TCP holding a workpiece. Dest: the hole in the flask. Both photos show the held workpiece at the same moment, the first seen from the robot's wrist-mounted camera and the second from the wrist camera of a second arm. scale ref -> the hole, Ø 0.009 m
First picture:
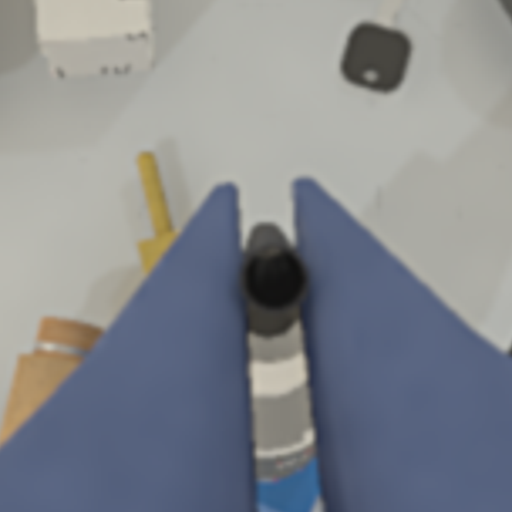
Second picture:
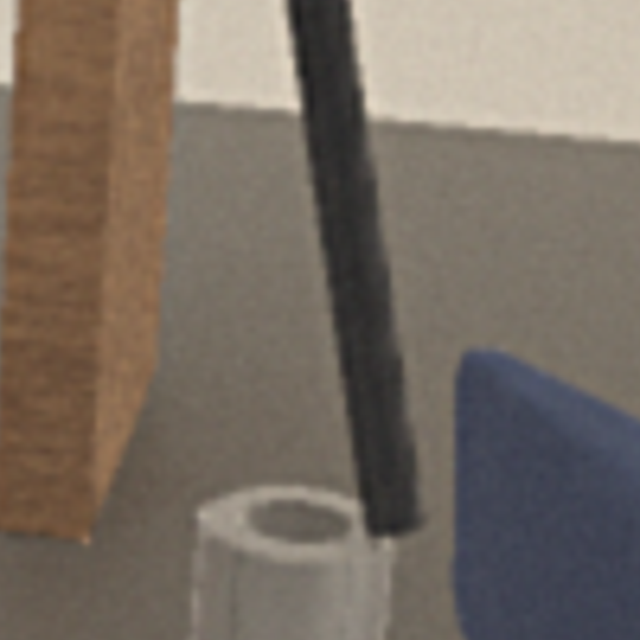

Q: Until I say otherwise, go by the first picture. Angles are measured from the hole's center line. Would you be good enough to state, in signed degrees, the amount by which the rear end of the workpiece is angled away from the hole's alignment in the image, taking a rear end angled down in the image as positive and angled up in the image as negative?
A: +14°

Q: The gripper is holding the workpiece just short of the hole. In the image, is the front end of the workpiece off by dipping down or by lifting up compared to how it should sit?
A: up

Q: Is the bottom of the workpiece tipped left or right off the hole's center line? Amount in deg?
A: 0°

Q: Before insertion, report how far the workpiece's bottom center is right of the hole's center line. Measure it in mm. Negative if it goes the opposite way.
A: -0.4

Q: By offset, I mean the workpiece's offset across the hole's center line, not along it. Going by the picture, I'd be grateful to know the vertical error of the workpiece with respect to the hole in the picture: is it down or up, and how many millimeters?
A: Up, 7.6 mm

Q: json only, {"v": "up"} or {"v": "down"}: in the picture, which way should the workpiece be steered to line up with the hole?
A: {"v": "down"}
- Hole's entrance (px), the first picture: (267, 302)
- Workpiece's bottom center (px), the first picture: (266, 240)
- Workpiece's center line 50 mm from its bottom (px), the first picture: (269, 257)
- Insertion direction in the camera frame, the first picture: [-0.09, 0.23, 0.97]
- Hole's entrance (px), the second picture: (297, 520)
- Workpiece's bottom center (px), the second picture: (394, 526)
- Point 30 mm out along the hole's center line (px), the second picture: (331, 143)
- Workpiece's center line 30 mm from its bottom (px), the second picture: (338, 143)
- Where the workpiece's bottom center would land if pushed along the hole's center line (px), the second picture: (393, 537)
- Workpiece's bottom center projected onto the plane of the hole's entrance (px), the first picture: (266, 242)

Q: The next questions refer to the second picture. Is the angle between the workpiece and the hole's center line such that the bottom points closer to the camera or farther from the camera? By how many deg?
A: Closer, 3°
